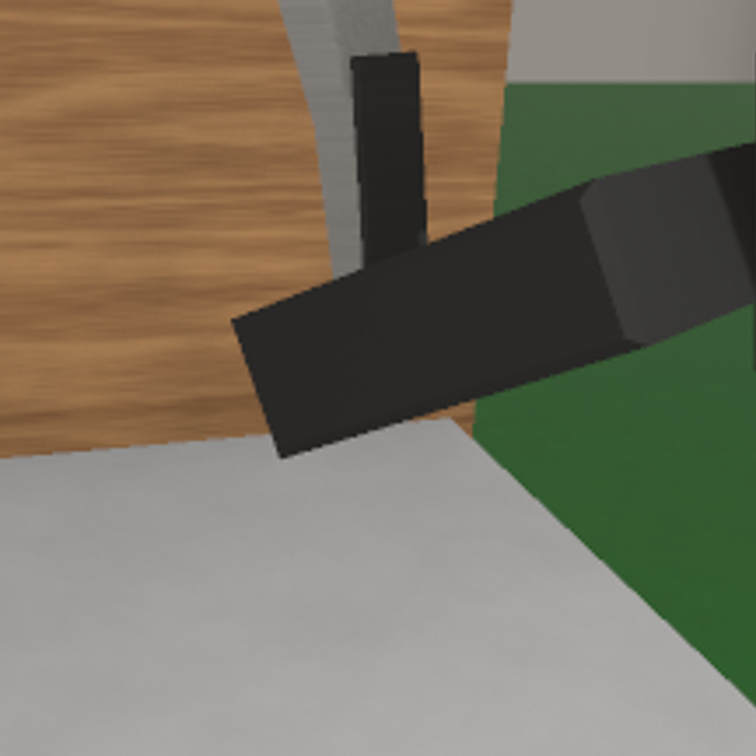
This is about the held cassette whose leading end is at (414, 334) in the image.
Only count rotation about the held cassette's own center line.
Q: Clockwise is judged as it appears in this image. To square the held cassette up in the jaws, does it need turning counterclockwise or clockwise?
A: clockwise
